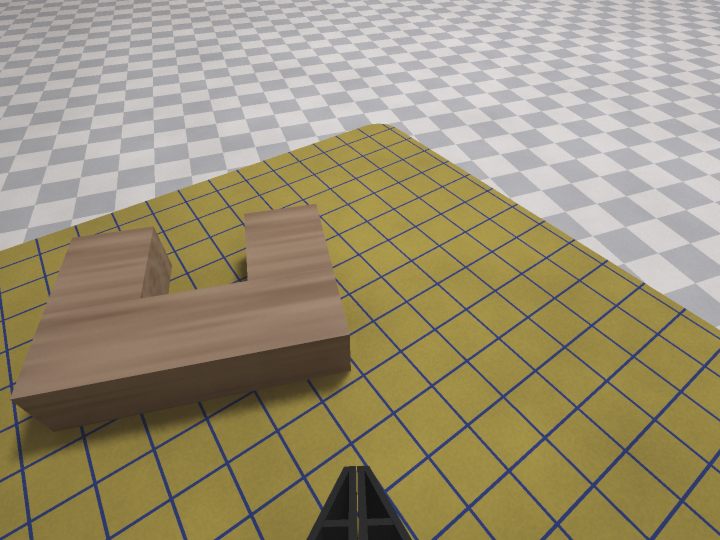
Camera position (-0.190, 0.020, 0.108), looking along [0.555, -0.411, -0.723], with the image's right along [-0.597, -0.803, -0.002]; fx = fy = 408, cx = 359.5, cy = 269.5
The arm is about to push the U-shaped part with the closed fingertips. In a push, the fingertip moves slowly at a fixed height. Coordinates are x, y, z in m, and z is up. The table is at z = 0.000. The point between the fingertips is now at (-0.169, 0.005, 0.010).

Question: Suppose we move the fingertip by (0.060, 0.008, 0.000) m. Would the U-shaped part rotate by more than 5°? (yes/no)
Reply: no
